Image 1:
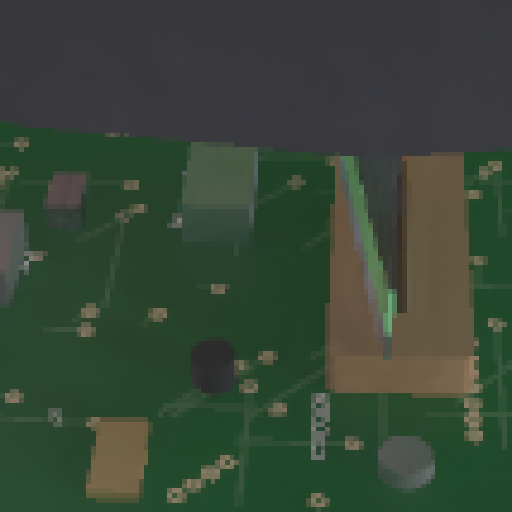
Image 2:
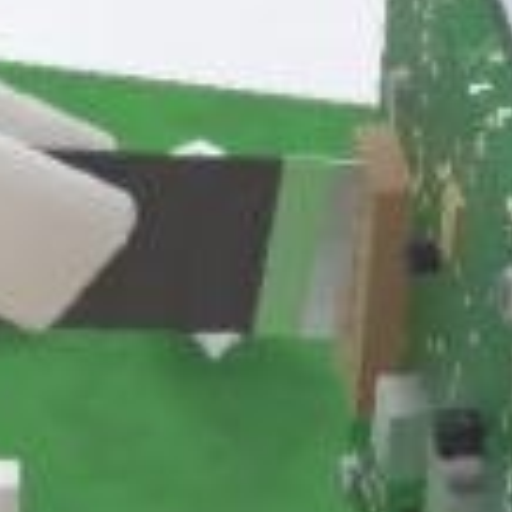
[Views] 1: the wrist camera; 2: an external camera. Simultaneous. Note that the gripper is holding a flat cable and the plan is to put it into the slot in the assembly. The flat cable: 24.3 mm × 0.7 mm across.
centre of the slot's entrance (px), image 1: [400, 230]
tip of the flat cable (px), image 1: [363, 261]
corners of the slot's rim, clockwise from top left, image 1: [394, 157], [404, 158], [406, 311], [395, 311]
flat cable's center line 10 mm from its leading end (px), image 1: [366, 192]
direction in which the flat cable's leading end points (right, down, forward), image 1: [-0.03, 0.72, 0.70]
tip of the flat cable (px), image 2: [347, 250]
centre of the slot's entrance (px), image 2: [353, 276]
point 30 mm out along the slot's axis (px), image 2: [114, 297]
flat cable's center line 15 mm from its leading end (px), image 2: [228, 245]
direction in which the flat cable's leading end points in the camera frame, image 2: [0.98, 0.03, 0.21]
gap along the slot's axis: 2.0 mm
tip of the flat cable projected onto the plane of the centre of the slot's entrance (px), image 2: [363, 248]
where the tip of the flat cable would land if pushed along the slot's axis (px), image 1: [363, 277]
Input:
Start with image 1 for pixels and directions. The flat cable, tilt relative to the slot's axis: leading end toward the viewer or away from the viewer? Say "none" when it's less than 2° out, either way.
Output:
away
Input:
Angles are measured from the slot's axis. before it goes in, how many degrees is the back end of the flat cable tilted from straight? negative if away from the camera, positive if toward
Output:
+9°
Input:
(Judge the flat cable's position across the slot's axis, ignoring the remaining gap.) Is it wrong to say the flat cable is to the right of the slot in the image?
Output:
Yes
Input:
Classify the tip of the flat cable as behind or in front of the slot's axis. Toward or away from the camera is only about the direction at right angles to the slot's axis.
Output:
in front
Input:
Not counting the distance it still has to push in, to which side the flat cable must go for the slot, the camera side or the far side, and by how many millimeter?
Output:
To the far side, 7.6 mm.
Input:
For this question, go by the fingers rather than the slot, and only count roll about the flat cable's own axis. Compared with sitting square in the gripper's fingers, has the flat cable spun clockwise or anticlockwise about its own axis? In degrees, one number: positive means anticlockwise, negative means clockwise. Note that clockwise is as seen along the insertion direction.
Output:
11
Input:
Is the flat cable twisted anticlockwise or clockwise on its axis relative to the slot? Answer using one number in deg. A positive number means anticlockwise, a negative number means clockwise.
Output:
11
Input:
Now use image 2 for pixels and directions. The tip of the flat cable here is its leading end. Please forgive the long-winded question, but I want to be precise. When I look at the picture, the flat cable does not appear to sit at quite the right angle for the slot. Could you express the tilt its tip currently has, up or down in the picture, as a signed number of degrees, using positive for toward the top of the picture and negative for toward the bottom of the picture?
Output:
-7°
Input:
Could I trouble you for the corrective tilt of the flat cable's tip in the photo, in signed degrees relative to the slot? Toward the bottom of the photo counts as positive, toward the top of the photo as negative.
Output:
-7°
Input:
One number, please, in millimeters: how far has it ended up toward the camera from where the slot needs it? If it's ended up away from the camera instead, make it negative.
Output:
+7.7 mm
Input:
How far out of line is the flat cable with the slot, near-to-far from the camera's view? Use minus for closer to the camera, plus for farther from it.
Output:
-7.7 mm
